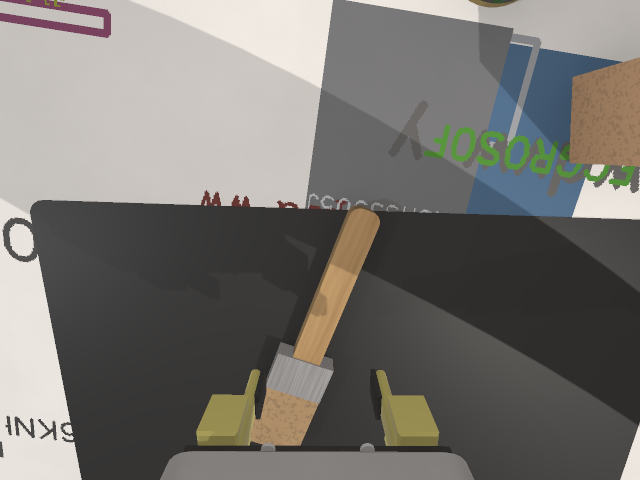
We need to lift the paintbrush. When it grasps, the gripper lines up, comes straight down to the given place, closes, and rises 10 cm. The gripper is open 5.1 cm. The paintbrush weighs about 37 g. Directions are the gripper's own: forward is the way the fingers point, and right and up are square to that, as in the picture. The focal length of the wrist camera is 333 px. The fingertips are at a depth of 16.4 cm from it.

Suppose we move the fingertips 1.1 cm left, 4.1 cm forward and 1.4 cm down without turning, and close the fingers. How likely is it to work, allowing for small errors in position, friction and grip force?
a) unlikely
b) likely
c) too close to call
c
